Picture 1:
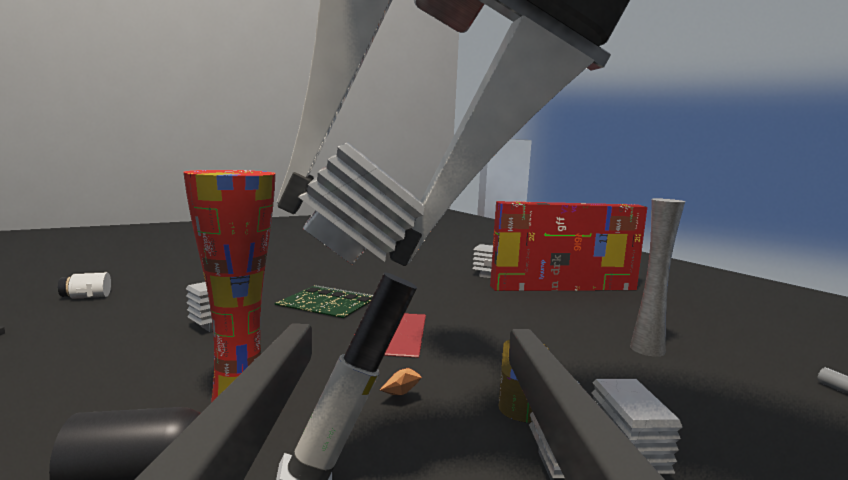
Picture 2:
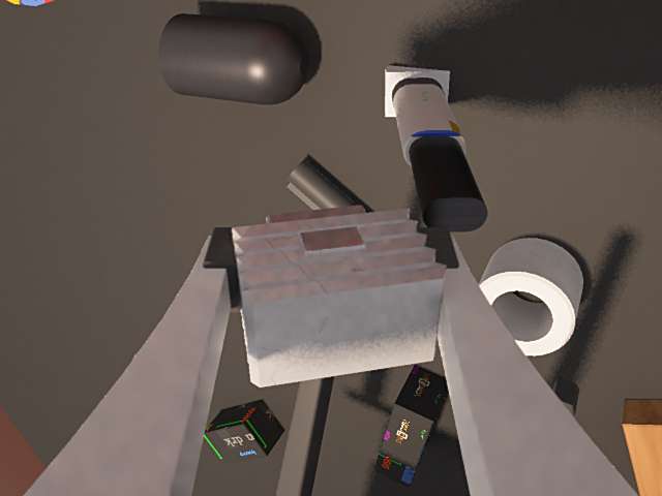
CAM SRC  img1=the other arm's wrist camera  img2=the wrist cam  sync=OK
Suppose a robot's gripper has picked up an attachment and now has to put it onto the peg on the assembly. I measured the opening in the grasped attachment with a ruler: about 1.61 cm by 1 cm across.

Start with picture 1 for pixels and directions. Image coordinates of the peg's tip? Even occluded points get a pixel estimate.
[400, 280]
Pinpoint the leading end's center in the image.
[329, 242]
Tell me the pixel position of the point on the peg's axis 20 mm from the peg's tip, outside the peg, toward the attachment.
[421, 236]
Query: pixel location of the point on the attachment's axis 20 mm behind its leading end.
[361, 201]
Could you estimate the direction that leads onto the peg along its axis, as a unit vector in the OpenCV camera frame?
[-0.43, 0.89, 0.10]
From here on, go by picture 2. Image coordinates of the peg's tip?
[455, 215]
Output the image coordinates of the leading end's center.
[315, 239]
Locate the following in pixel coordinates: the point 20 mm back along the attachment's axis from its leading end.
[333, 290]
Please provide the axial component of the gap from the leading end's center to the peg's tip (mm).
3.7
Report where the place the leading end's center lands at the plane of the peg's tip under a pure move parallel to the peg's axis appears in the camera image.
[316, 232]
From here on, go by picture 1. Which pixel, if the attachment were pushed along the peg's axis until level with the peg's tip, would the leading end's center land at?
[325, 251]
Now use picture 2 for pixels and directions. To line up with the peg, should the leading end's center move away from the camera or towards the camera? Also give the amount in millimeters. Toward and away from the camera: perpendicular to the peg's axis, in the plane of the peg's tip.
0.5 mm towards
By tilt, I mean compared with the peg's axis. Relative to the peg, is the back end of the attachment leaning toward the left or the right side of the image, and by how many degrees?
Toward the right side, 13 degrees
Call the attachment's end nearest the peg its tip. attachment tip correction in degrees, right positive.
13
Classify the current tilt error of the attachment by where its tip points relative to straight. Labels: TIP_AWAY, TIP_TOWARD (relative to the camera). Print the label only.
TIP_TOWARD
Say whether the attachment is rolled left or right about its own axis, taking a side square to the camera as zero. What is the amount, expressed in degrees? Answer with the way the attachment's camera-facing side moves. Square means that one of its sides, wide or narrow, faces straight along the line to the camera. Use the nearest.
16 deg right
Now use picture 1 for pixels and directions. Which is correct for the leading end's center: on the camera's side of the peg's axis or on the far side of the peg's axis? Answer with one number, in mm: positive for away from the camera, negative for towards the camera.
-9.0
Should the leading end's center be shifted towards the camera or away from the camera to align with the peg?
away
